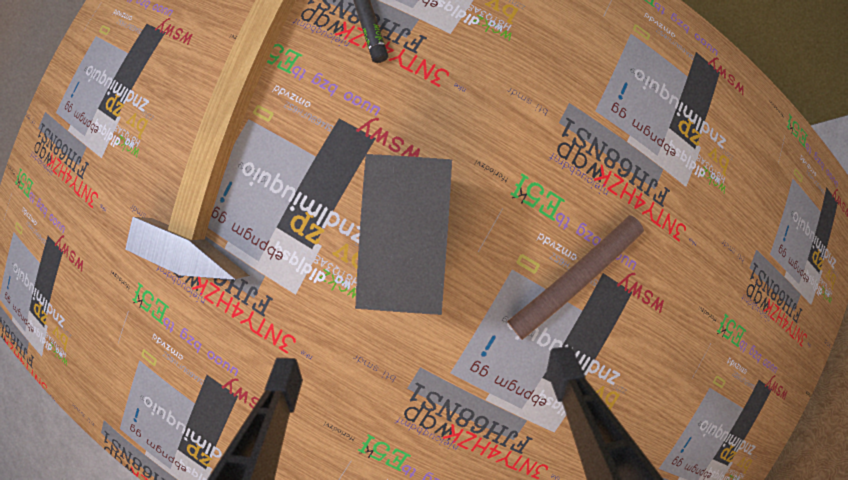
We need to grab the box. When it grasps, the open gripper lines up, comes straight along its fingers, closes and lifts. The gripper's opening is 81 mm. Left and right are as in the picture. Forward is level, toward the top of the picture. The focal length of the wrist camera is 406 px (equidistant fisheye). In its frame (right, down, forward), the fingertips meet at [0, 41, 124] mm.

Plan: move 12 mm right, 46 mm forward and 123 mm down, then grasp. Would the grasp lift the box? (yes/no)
no
